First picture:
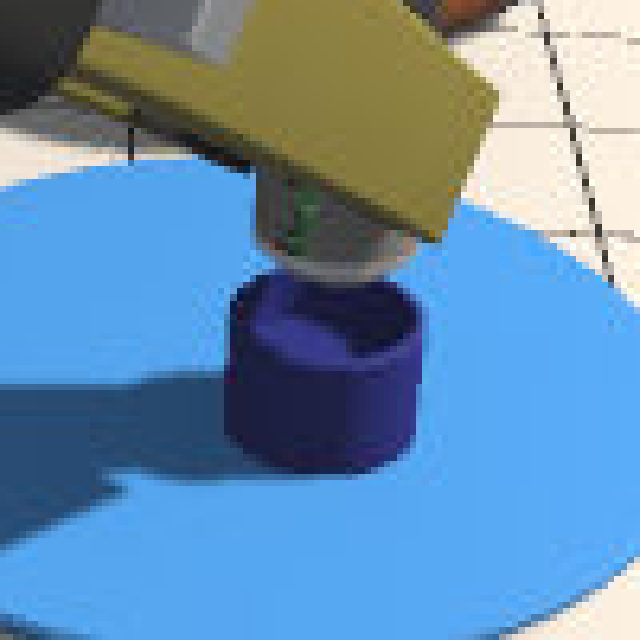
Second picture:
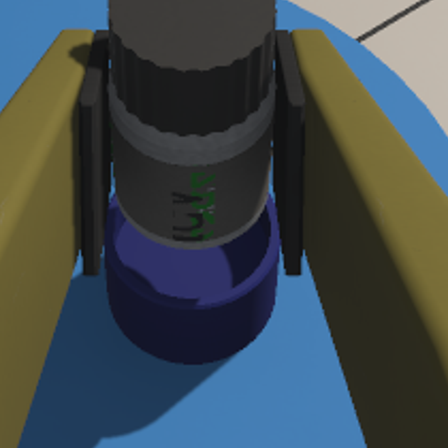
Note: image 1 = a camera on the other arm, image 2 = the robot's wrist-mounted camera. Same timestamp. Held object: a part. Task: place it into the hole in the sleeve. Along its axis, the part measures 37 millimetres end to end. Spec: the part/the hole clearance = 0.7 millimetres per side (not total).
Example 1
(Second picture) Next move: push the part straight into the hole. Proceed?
Yes. It's lined up and straight, so slide it straight in.
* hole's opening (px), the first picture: [328, 312]
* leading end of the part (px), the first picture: [334, 251]
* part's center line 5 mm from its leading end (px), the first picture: [337, 216]
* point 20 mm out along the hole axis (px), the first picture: [339, 171]
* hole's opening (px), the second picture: [191, 227]
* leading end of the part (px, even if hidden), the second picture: [191, 192]
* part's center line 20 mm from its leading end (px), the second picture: [191, 99]
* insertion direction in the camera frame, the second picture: [0.00, 0.62, 0.78]
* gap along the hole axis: 9 mm
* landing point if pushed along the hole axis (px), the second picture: [191, 225]
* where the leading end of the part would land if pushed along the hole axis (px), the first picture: [329, 311]
